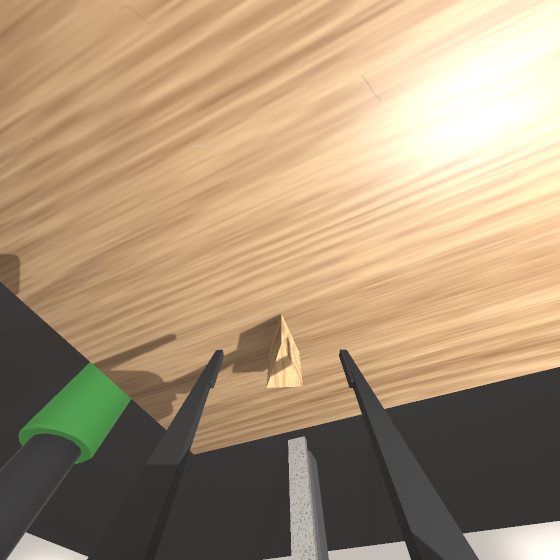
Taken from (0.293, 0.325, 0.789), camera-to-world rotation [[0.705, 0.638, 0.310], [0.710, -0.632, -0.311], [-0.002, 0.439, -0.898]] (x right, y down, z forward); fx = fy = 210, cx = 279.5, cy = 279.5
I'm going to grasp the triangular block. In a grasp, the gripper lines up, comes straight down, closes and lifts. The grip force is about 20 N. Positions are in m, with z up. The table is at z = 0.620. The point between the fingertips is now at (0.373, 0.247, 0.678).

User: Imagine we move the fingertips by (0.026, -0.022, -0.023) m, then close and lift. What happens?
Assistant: It's held firmly, and lifts cleanly.
